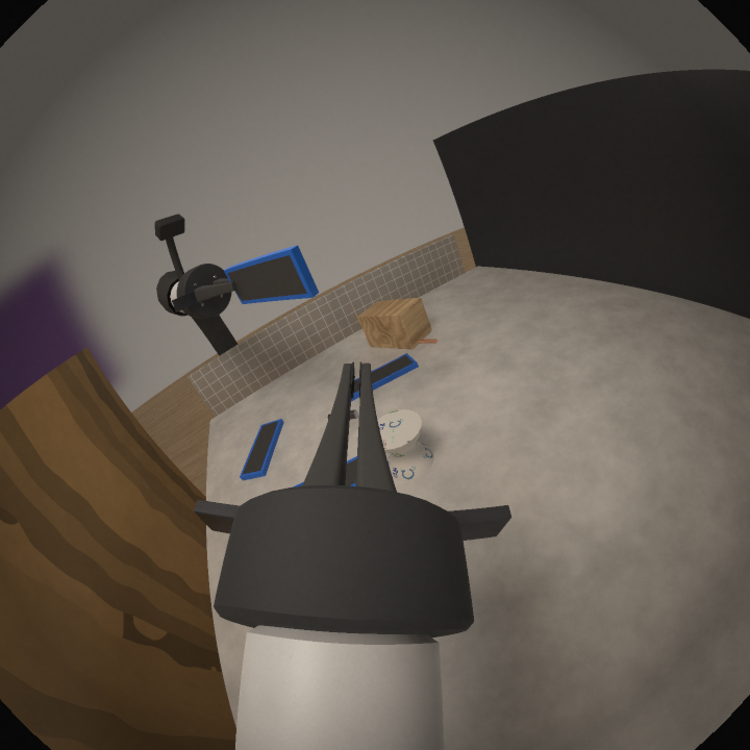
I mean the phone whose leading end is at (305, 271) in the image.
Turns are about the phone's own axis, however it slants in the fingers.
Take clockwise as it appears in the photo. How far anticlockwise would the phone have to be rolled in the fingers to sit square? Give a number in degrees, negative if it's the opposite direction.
-11
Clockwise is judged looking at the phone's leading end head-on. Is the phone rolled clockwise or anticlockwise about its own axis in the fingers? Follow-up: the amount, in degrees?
Anticlockwise, 11 degrees
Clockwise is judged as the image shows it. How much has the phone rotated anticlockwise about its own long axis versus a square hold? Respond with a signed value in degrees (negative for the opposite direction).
+11
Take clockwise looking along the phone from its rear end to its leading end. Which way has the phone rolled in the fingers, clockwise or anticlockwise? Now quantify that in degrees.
Clockwise, 11 degrees
